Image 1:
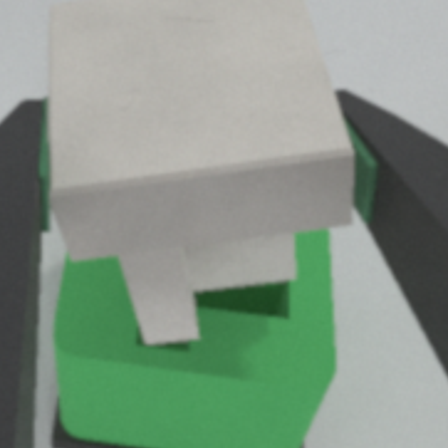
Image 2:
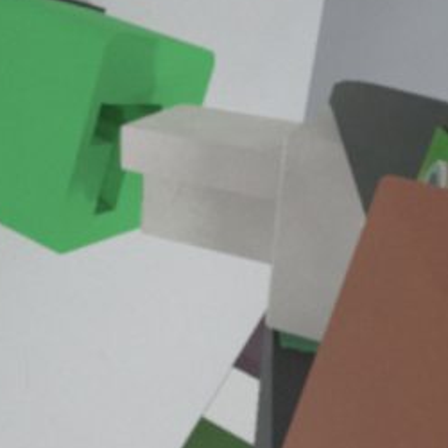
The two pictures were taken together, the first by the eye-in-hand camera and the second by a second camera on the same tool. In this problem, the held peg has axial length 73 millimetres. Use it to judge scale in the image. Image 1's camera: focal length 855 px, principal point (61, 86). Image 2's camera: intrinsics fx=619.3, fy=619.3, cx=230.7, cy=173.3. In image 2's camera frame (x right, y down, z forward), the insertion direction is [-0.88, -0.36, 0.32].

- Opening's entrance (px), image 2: (119, 159)
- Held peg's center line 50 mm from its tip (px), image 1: (193, 143)

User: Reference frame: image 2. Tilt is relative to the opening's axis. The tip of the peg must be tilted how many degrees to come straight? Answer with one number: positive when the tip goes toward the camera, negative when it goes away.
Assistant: +2°
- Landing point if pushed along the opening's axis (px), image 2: (116, 156)
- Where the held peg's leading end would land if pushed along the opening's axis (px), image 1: (210, 294)

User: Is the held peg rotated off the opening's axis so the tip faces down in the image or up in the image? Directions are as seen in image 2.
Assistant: Down

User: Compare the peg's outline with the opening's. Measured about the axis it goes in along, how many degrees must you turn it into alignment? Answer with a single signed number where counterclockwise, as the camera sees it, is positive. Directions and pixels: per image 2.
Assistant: -10 degrees

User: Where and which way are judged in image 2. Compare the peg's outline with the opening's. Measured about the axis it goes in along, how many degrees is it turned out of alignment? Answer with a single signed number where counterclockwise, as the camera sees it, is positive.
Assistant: +10 degrees
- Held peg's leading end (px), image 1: (215, 269)
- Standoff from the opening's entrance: 13.2 mm
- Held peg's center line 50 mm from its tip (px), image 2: (300, 201)
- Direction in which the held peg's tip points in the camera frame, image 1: [0.22, 0.69, 0.69]
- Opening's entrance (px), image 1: (215, 287)
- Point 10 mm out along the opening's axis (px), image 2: (144, 170)
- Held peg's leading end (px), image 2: (150, 171)
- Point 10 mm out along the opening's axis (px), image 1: (219, 268)

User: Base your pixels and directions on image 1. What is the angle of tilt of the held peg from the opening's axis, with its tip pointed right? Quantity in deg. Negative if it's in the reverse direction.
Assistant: +11
